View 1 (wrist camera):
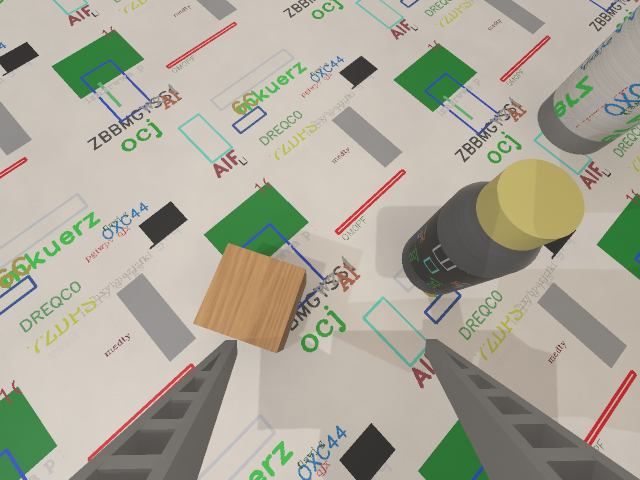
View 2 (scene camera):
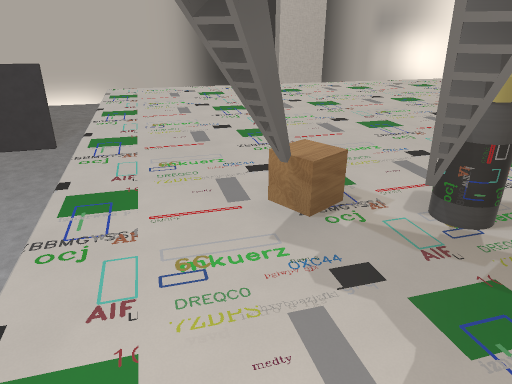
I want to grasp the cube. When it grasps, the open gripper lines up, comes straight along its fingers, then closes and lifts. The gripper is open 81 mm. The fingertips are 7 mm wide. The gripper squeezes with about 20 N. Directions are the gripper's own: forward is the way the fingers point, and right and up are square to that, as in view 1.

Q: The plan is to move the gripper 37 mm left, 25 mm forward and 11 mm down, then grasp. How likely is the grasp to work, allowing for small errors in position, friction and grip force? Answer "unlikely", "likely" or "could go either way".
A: could go either way
